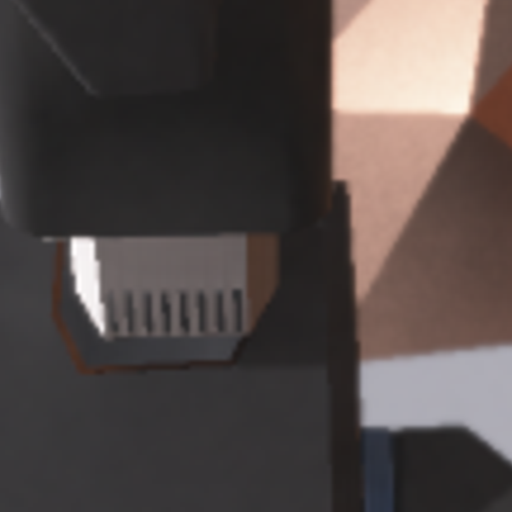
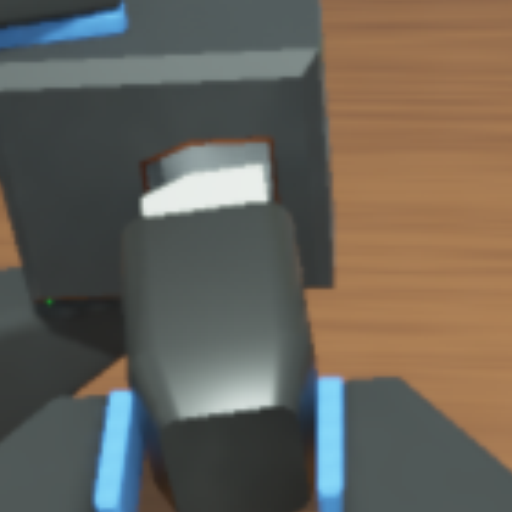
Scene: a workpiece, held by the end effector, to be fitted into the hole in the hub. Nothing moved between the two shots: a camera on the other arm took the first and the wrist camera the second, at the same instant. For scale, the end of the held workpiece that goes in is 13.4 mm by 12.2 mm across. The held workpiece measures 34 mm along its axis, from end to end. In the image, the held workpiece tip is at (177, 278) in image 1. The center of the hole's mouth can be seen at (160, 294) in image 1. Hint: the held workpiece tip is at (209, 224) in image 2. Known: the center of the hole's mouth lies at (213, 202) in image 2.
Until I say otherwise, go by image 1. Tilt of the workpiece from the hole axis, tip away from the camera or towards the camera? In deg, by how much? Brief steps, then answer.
If it were straight, the workpiece would be seen about 45° from end-on
It's seen about 51° from end-on
Its rear end leans 51 - 45 = 6° away from the camera, so its tip points towards the camera
Final answer: towards, 6 degrees

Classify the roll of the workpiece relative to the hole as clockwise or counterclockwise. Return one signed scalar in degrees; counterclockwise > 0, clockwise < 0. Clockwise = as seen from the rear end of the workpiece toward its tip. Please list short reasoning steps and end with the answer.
Across its tip, its midline runs from (77, 281) to (277, 276)
Matched to the hole, that would run from (77, 279) to (277, 277)
So it's rolled about 2° counterclockwise
Final answer: +2

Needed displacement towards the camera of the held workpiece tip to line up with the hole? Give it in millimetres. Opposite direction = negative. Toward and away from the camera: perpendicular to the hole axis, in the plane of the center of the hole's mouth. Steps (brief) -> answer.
Image 1: tip at (177, 278), hole at (160, 294)
Image 2: tip at (209, 224), hole at (213, 202)
Let g be the gap along the axis, d the offset away from image 1's camera, and s the offset to the right in image 1
s ≈ 1.4 mm
In image 1 it looks 0.8 mm out along the axis: 0.7 g + 0.72 d - 0.01 s = 0.8
In image 2 it looks -0.1 mm across the axis (right is positive): 0.94 d + 0.34 s = -0.1
Solving: g = 1.8 mm, d = -0.6 mm
Final answer: -0.6

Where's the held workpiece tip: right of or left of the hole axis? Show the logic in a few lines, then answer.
Tip at (177, 278), hole at (160, 294)
Gap along the axis ≈ 1.8 mm
Pushed straight in, it lands at (181, 297)
Its miss has a component of 20.1 px right
Scale that way ≈ 14.7 px/mm
Offset = 20.1 / 14.7 = 1.4 mm
Final answer: right

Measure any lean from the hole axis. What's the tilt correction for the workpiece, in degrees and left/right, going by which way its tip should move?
5° right

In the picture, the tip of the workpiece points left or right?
left
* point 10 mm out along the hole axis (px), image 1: (139, 185)
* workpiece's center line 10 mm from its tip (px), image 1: (168, 154)
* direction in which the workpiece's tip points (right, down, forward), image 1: [-0.01, 0.65, 0.76]
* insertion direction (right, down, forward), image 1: [0.05, 0.55, 0.83]
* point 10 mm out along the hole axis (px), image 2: (207, 261)
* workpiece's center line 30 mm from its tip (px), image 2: (233, 436)
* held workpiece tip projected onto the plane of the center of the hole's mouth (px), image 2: (210, 214)

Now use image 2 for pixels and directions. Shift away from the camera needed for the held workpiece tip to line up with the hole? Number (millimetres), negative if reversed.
-1.5

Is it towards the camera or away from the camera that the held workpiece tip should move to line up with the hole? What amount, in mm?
towards, 1.5 mm
